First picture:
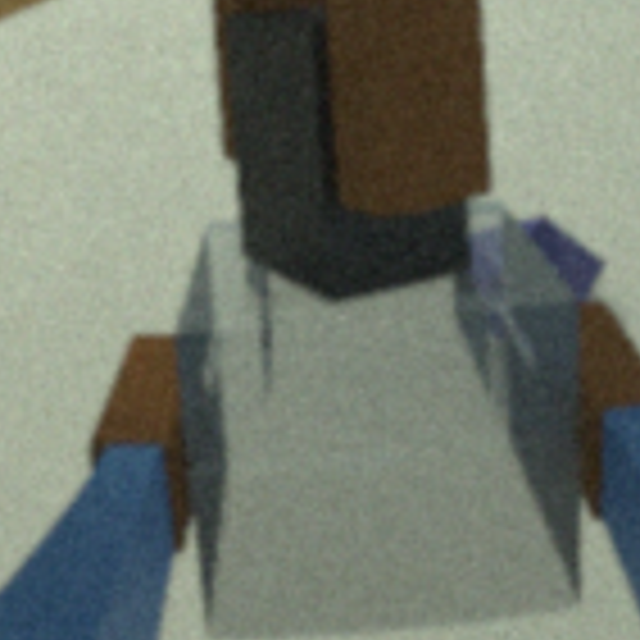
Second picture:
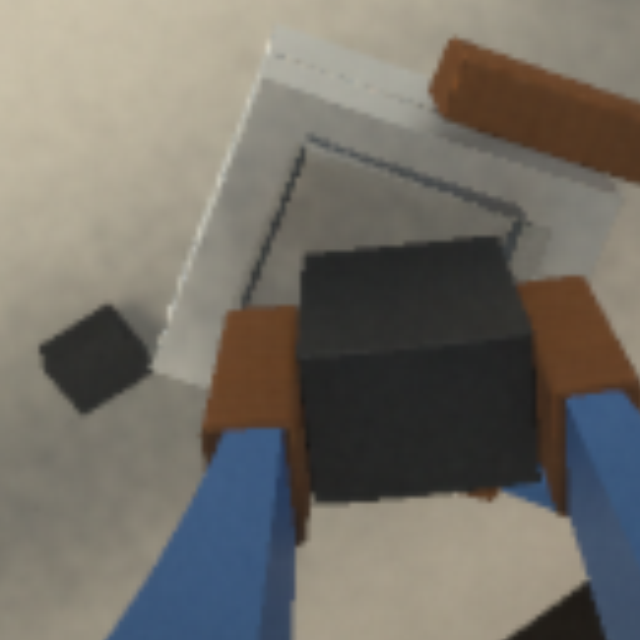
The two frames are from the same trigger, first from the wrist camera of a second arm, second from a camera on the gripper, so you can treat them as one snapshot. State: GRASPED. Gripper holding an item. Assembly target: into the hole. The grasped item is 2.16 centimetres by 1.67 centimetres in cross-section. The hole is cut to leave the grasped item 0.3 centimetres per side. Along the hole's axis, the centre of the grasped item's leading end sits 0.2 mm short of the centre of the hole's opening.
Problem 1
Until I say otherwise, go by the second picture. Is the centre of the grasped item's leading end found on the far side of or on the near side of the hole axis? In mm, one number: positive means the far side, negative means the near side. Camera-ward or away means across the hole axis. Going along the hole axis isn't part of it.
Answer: 2.7
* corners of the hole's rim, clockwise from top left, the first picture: (264, 233), (449, 219), (485, 285), (258, 304)
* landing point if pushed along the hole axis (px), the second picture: (405, 311)
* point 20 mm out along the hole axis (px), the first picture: (352, 82)
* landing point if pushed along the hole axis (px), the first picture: (352, 267)
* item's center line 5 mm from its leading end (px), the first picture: (349, 222)
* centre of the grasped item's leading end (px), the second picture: (405, 311)
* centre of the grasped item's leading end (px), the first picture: (352, 265)
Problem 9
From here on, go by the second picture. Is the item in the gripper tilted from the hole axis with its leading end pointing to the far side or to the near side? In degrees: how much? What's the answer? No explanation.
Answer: 0 deg
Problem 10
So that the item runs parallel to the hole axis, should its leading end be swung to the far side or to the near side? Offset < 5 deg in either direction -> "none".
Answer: none
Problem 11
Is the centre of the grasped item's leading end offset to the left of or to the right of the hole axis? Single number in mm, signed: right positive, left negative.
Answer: 2.0
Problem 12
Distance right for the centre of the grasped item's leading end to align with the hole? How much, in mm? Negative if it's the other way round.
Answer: -2.0
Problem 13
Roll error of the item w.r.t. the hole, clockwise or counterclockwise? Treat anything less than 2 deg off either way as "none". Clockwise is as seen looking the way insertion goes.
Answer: counterclockwise
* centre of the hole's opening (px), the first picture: (364, 258)
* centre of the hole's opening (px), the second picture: (385, 291)
